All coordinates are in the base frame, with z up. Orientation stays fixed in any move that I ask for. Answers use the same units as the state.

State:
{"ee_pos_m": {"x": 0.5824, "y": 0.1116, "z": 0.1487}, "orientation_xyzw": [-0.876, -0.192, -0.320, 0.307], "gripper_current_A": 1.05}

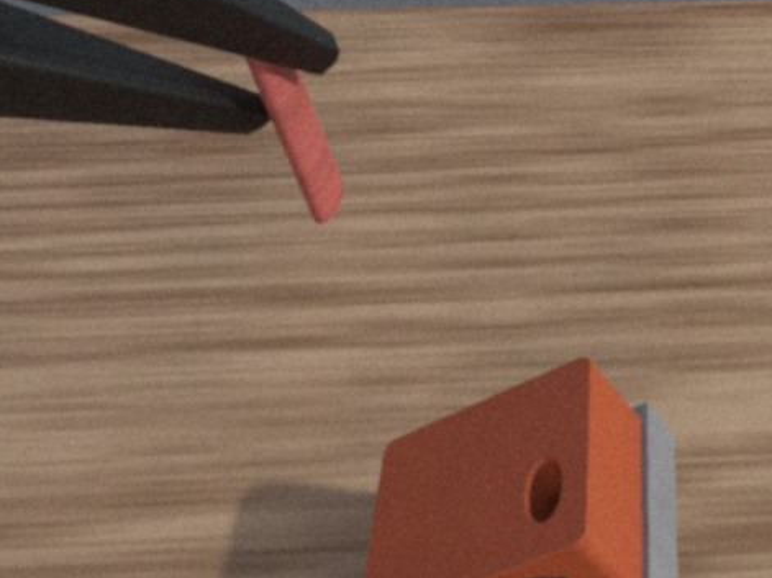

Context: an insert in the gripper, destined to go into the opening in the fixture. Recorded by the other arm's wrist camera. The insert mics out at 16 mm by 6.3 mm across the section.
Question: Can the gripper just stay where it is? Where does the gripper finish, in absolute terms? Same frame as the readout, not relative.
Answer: {"x": 0.5824, "y": 0.1116, "z": 0.1487}
